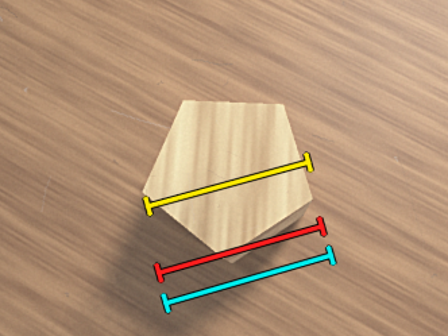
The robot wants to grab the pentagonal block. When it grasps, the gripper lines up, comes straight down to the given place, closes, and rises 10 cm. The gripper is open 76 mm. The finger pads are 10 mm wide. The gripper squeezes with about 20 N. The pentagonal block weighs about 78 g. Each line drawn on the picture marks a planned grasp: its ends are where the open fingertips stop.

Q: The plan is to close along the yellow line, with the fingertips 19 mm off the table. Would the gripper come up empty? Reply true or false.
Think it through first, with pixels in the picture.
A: Open fingertips: (147, 206) and (308, 162)
Way in: clear.
The fingers overlap it by 25 mm from their tips.
Width at the pads: 64 mm
Once gripped, the pads press on it about 5° from head-on.
Weight: about 78 g
Center of mass: (233, 181), 4 mm horizontally from the middle of where it's gripped
The pads can hold that.
Answer: false
